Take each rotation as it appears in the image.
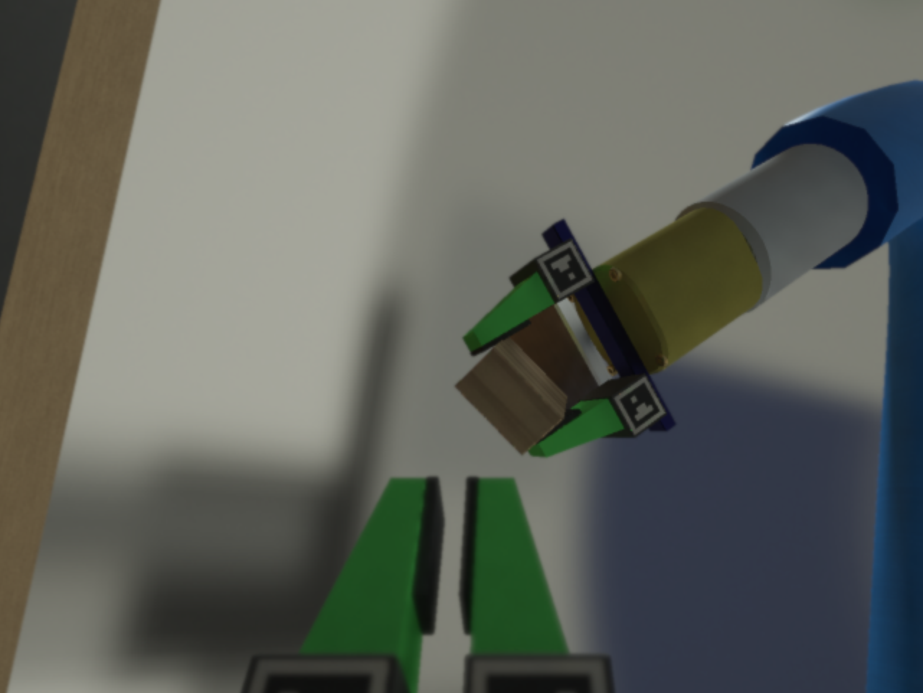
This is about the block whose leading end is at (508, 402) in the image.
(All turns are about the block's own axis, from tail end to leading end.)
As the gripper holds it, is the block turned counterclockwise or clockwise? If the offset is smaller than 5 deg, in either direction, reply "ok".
Counterclockwise
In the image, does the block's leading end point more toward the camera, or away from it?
Toward
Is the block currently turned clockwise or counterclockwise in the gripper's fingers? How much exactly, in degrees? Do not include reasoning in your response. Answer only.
15 deg counterclockwise
